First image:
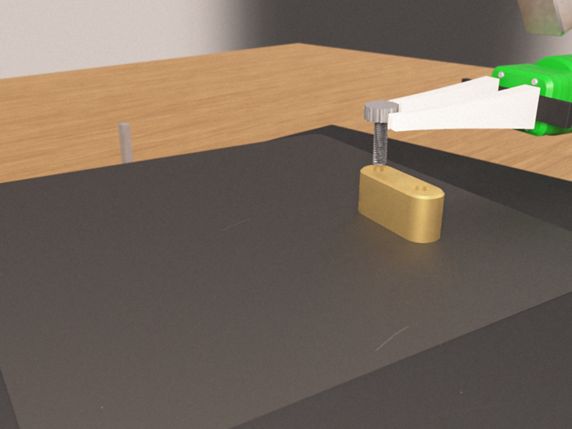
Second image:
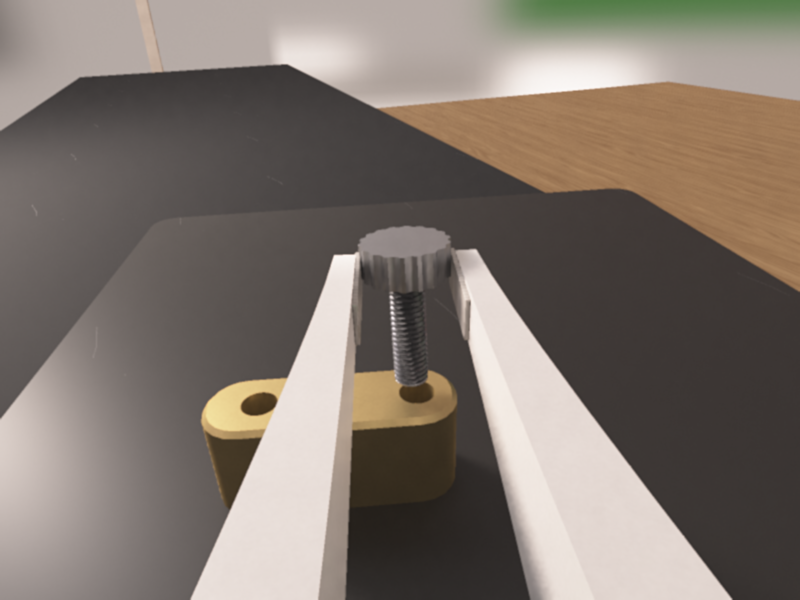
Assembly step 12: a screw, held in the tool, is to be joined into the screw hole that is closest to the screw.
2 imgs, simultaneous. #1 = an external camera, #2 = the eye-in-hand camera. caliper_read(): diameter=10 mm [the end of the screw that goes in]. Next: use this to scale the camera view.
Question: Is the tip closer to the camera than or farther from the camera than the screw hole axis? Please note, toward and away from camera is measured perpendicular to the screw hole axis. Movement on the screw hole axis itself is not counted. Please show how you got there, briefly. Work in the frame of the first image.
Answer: The first image: tip at (379, 163), screw hole at (378, 169)
The second image: tip at (411, 377), screw hole at (416, 392)
Let g be the gap along the axis, d the offset away from the first image's camera, and s the offset to the right in the first image
s ≈ 0.7 mm
In the first image it looks 4.5 mm out along the axis: 0.95 g + 0.31 d = 4.5
In the second image it looks -1.5 mm across the axis (right is positive): 0.84 d - 0.54 s = -1.5
Solving: g = 5.2 mm, d = -1.3 mm
So: closer
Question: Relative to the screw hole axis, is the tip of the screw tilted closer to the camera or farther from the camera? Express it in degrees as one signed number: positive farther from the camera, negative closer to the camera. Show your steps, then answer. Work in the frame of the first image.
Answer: If it were straight, the screw would be seen about 73° from end-on
It's seen about 70° from end-on
Its back end leans 73 - 70 = 3° closer to the camera, so its tip points farther from the camera
So: 3
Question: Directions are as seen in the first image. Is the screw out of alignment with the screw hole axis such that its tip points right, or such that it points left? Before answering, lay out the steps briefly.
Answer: Tip at (379, 163)
30 mm back along its center line: (381, 122)
If it were straight, that would be at (382, 121)
The difference has a component of 1.2 px left
At about 1.45 px/mm, that's 1.2 / 1.45 = 0.8 mm
Its back end leans asin(0.8 / 30) = 2° that way, so its tip points right
So: right
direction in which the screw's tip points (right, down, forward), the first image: [0.03, 0.91, 0.41]
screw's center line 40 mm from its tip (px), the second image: (404, 250)
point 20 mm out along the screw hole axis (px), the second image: (415, 335)
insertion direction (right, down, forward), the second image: [0.03, 0.88, 0.48]
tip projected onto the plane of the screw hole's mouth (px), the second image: (411, 391)
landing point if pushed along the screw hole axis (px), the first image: (379, 169)
